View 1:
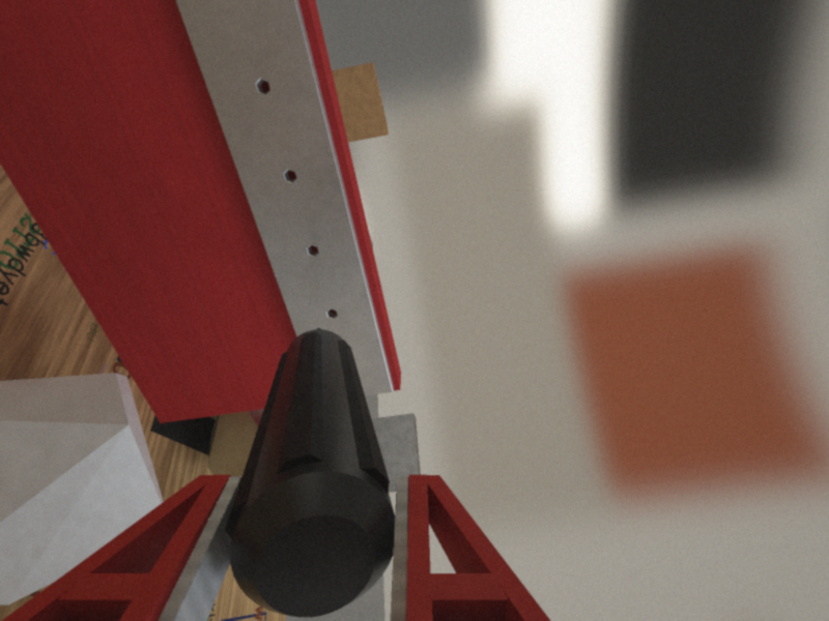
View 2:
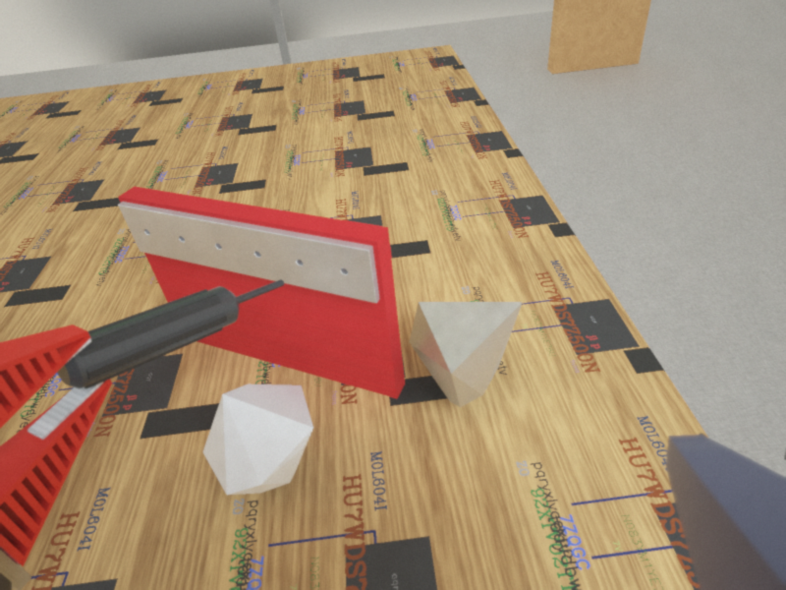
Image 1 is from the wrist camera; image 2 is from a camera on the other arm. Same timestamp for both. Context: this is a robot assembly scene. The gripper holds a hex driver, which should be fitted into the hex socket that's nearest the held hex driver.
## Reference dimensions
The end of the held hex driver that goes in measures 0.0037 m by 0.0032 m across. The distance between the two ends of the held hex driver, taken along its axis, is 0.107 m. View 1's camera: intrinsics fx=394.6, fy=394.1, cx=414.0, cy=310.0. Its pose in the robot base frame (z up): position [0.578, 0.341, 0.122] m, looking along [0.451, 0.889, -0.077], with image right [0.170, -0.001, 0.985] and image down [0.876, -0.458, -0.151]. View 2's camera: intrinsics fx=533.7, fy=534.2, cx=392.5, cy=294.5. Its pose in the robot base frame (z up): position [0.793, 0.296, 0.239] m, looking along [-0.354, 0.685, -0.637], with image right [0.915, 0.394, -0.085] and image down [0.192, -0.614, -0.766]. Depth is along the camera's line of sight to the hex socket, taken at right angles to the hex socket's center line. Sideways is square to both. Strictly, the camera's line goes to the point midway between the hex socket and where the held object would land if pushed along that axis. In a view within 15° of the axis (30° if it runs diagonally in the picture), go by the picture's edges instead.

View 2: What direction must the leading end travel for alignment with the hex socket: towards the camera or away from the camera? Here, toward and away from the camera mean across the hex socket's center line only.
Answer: Towards

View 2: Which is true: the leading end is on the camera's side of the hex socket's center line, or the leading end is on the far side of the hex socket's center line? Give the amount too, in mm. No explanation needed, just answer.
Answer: Far side, 1.9 mm

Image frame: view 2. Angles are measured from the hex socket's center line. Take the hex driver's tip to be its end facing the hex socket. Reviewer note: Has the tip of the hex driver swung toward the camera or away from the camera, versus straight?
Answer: The tip has swung 3° away from the camera.

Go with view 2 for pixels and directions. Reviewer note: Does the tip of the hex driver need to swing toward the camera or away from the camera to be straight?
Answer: The tip needs to swing 3° toward the camera.

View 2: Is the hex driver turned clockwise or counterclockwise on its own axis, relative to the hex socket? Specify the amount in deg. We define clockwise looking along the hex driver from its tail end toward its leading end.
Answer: Hard to tell from this view: somewhere between 36 degrees clockwise and 6 degrees clockwise. A closer look or another angle would help.

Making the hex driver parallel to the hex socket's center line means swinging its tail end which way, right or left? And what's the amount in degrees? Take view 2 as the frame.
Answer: Right, 21 degrees
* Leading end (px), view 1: (318, 332)
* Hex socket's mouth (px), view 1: (332, 314)
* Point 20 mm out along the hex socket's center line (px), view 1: (321, 340)
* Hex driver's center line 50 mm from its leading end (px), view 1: (318, 379)
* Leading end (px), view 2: (282, 282)
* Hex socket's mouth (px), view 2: (299, 262)
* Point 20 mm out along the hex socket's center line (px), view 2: (279, 285)
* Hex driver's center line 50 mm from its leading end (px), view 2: (196, 316)
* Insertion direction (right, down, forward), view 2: [0.39, -0.61, 0.68]
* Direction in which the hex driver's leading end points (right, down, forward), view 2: [0.61, -0.32, 0.73]
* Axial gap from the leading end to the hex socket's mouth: 15.8 mm
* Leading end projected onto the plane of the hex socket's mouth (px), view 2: (298, 264)
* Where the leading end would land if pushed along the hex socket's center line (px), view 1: (327, 312)

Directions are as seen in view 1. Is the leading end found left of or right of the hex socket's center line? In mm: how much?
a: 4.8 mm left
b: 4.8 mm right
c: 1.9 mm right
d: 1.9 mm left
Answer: d

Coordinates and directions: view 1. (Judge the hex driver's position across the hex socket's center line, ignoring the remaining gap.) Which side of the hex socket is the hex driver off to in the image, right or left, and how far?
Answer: Left, 1.9 mm
